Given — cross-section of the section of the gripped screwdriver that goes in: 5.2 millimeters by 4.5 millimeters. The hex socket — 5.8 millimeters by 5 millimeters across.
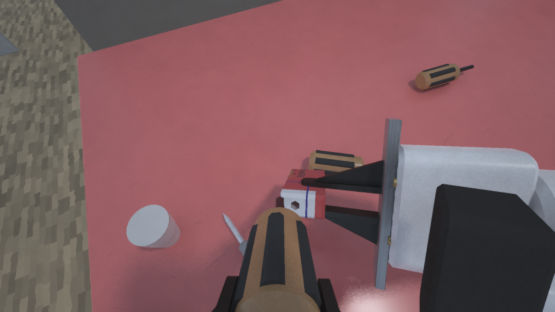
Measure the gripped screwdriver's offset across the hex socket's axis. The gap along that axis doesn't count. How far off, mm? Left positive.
9.3 mm
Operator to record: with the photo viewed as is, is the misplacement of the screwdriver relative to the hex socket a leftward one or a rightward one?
Leftward
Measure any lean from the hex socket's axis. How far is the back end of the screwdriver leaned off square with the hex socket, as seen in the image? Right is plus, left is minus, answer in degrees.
9.3°
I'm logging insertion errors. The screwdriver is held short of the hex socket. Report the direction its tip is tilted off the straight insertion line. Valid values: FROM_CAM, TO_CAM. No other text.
FROM_CAM
